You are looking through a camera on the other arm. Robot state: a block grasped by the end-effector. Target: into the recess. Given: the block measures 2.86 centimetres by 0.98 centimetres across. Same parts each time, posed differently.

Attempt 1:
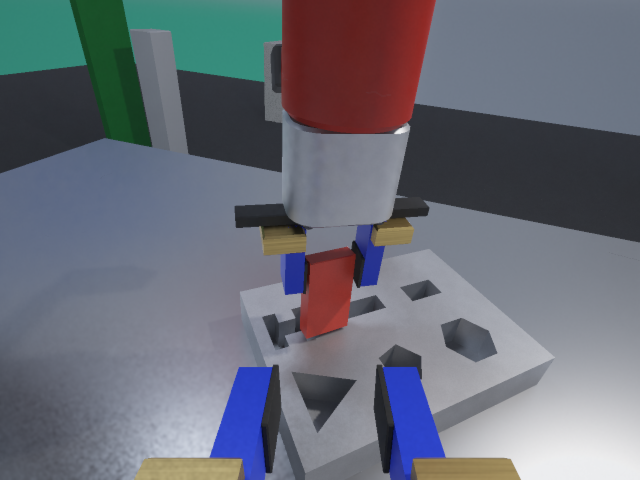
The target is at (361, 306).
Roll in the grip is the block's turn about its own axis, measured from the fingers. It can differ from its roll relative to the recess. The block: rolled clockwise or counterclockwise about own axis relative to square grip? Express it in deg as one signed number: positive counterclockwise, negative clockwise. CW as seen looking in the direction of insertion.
+13

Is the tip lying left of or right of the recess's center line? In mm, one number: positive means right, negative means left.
-22

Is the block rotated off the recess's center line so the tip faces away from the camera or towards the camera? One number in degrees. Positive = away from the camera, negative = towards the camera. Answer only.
-4

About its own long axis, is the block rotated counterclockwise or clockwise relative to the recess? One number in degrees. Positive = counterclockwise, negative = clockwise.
+2

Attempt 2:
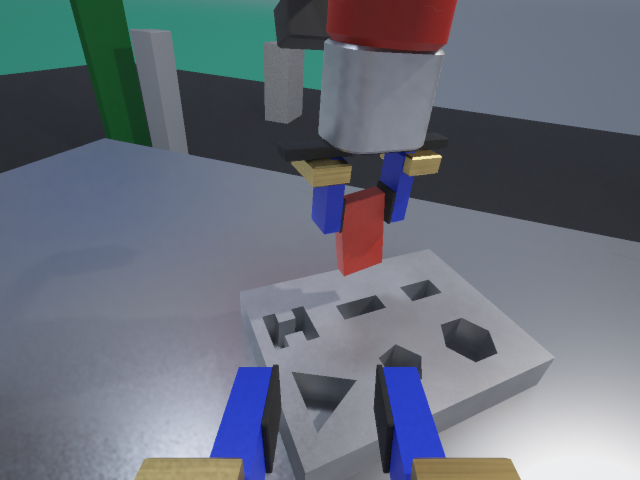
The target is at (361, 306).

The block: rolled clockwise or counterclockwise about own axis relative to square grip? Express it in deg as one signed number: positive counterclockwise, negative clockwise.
0

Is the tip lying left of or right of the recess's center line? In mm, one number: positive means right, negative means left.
-6

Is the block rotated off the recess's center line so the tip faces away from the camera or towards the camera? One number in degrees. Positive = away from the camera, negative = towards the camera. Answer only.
+6

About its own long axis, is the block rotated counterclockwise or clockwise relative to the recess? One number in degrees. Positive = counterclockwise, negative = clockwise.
0

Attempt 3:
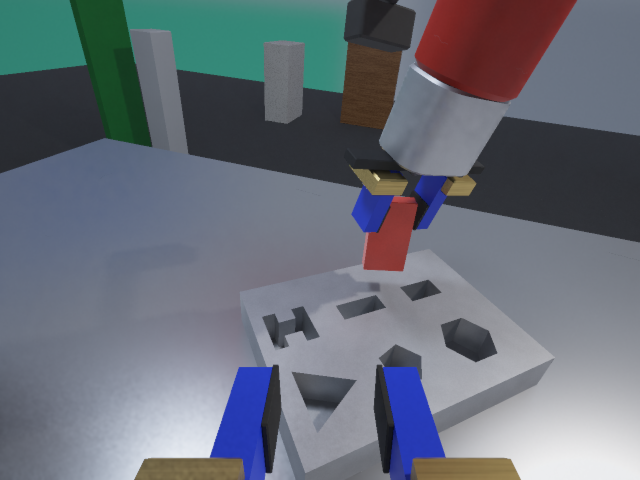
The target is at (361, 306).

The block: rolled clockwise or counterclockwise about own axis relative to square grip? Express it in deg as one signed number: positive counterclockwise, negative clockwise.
-26

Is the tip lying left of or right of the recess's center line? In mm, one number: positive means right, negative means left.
+9

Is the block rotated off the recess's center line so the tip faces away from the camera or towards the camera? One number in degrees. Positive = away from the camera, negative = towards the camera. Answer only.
-2

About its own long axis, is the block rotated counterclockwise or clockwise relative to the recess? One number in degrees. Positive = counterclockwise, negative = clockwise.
-25

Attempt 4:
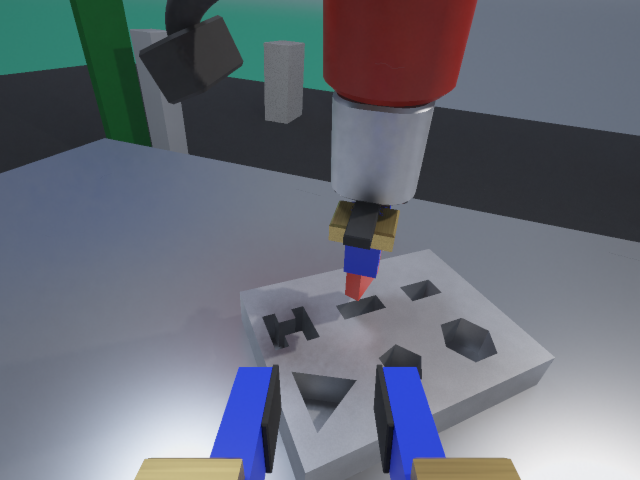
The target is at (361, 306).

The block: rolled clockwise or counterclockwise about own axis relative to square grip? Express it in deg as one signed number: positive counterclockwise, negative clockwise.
-17

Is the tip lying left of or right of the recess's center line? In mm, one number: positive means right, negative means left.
-2

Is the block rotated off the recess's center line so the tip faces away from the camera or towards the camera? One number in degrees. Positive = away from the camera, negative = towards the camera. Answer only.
+10

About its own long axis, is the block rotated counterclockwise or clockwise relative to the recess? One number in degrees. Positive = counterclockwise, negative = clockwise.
+33

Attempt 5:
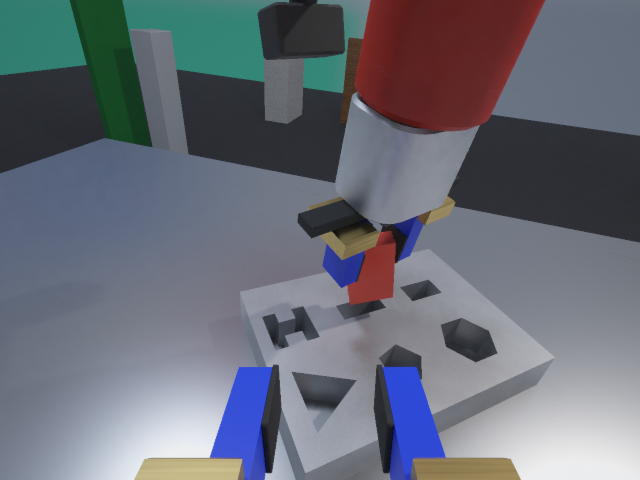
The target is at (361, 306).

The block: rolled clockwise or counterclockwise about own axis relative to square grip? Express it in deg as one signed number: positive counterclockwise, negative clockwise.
-28

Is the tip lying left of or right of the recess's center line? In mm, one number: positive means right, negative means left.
+4

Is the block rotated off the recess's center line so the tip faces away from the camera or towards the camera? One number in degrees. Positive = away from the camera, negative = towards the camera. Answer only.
+16

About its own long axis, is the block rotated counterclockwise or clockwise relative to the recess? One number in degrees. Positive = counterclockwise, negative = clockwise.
-17

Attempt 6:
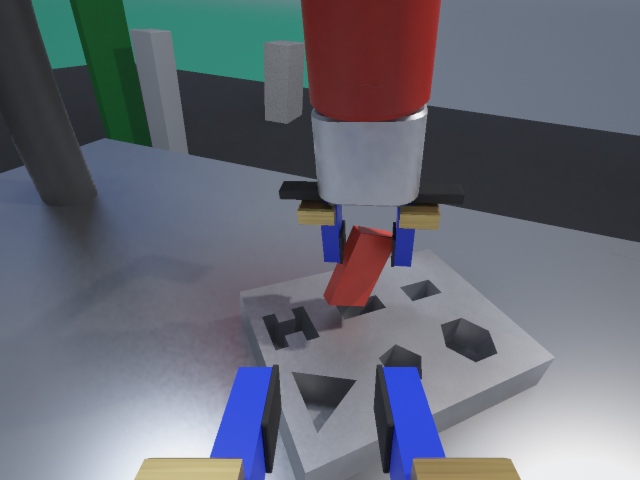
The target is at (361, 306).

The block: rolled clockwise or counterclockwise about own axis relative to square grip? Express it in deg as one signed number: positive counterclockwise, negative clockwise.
+35

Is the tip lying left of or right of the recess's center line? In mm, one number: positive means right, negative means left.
-12

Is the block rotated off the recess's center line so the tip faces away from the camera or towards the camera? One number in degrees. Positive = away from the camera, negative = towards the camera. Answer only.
-12

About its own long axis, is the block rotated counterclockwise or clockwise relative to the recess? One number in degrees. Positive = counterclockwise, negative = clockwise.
-2

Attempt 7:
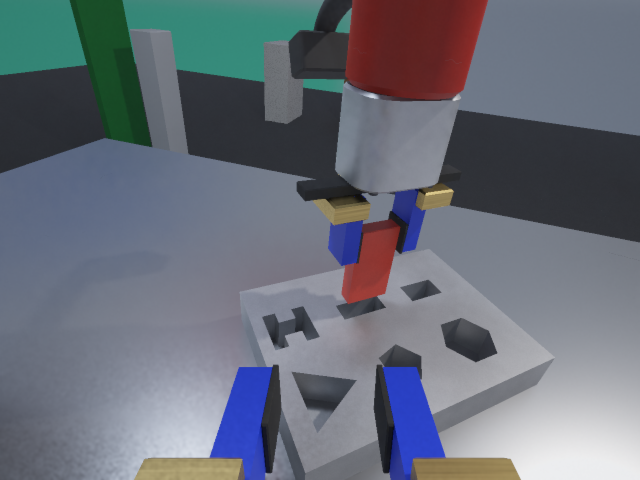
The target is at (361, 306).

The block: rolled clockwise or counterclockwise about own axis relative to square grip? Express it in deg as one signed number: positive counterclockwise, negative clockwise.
0

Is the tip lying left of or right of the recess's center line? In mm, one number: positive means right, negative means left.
0

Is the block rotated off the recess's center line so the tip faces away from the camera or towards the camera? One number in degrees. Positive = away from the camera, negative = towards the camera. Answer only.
0

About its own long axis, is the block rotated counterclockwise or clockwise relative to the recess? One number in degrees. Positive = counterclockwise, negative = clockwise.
0

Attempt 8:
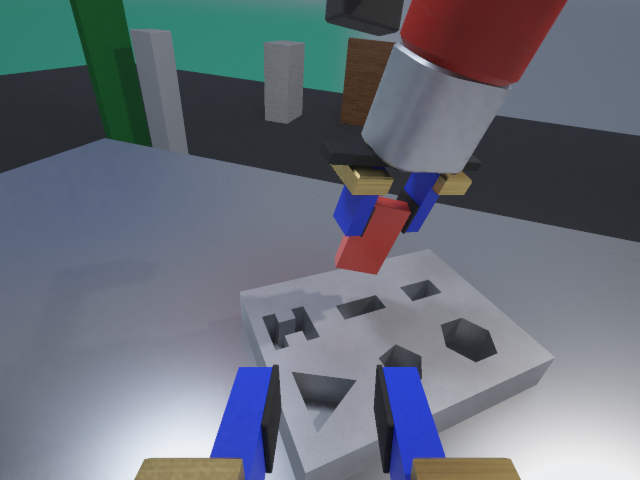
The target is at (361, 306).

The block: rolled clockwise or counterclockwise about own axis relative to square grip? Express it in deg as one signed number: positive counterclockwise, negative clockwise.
-21

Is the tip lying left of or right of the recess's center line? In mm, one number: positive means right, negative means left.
-8

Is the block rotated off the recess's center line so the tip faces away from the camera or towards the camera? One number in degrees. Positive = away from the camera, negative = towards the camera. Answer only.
+4

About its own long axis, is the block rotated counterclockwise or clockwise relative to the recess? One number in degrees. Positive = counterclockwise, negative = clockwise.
-21
